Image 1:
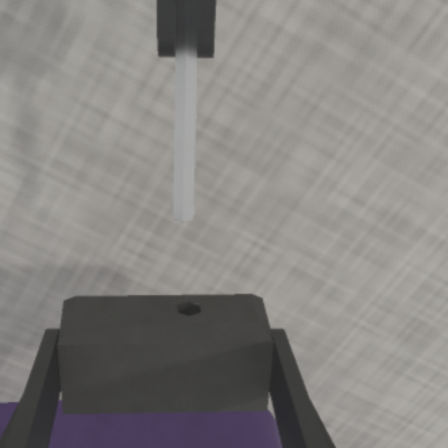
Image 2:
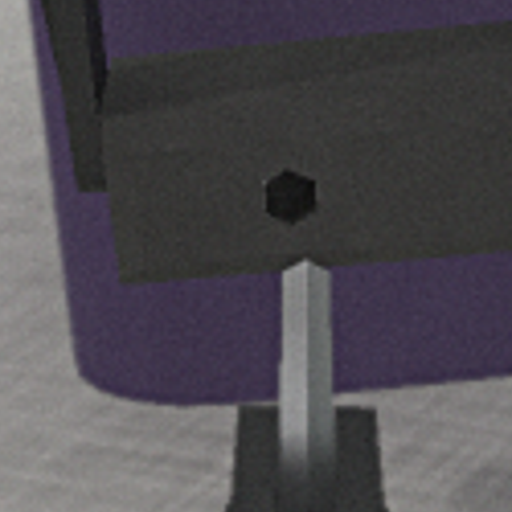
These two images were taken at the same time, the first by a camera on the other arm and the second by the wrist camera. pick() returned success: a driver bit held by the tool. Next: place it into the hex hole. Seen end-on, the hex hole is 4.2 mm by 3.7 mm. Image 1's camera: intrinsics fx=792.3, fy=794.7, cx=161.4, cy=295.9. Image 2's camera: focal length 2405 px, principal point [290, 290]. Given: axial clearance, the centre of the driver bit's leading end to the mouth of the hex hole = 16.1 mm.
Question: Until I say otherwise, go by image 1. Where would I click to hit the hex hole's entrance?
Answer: [188, 308]
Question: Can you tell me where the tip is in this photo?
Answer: [183, 218]
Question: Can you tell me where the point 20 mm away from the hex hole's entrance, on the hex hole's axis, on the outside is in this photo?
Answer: [191, 193]
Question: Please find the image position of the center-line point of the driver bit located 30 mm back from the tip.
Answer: [187, 8]
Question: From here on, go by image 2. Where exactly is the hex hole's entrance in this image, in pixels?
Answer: [290, 198]
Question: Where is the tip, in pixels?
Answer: [306, 283]
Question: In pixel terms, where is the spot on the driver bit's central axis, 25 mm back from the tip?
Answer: [306, 462]
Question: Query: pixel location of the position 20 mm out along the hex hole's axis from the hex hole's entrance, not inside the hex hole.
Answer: [288, 313]
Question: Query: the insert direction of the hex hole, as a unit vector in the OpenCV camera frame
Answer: [0.01, -0.39, 0.92]
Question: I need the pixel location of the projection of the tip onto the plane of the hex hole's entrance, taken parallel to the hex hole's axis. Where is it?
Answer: [306, 193]
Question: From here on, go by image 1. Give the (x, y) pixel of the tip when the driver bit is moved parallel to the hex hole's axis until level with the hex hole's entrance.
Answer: [181, 309]
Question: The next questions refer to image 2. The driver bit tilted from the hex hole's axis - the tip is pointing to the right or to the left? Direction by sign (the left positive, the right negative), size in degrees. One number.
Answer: 0
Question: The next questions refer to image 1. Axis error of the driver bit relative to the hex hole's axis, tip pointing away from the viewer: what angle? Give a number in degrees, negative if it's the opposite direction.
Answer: 0
